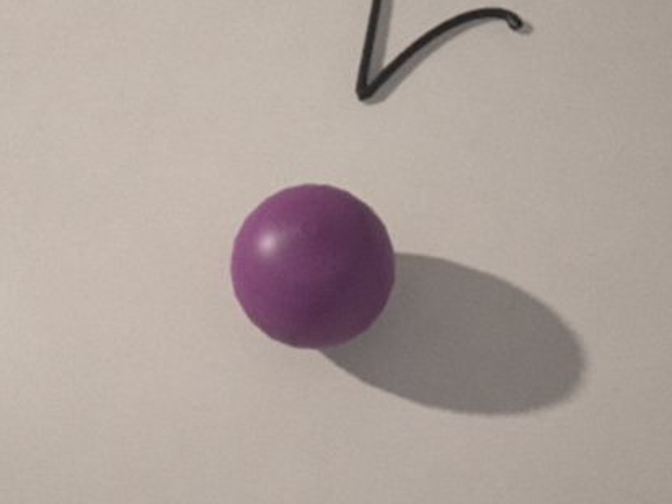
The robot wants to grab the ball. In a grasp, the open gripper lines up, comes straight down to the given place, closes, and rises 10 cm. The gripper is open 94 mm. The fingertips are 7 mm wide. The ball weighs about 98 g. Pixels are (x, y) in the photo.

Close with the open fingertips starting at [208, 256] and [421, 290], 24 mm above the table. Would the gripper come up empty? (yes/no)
no
